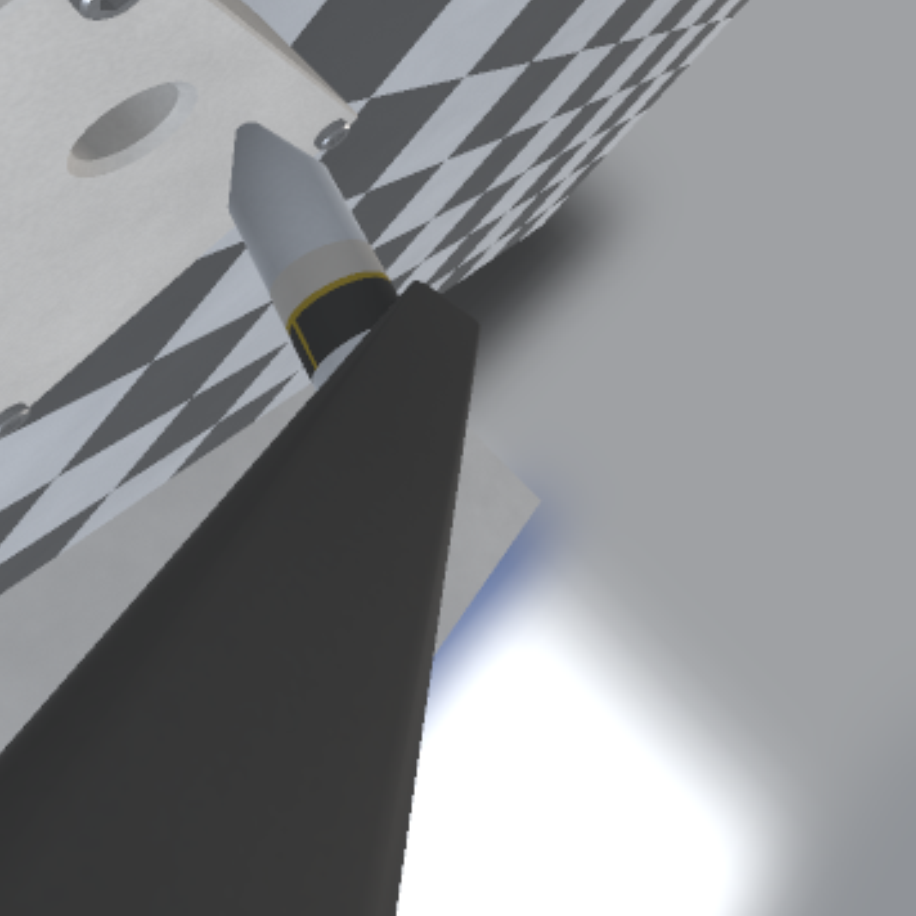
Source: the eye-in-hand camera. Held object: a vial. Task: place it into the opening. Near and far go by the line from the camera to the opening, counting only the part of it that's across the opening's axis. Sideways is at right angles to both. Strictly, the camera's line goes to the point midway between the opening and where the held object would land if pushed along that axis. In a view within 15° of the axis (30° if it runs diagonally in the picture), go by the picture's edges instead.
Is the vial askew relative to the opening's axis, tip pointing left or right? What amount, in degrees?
Right, 13.2°
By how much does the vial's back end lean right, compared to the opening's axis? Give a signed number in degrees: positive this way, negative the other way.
-13.2
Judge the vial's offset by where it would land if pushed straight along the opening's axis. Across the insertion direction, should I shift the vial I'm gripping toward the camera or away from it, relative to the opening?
I should shift it toward the camera.
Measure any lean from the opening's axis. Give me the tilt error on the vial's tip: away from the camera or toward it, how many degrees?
Away from the camera, 17.7°
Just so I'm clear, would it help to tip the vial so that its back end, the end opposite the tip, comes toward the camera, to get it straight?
No
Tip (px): x=247, y=129
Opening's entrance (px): x=135, y=129
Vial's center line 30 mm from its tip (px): x=337, y=300
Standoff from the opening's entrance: 4.0 mm
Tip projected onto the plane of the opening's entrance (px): x=228, y=109
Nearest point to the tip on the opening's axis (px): x=157, y=152
